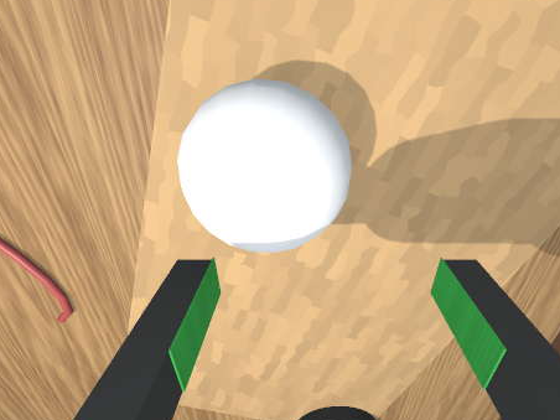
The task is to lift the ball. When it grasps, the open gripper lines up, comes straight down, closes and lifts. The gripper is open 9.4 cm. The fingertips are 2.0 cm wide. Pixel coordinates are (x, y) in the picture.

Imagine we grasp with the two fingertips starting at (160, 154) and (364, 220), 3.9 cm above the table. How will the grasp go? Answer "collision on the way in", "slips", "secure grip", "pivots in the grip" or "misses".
secure grip
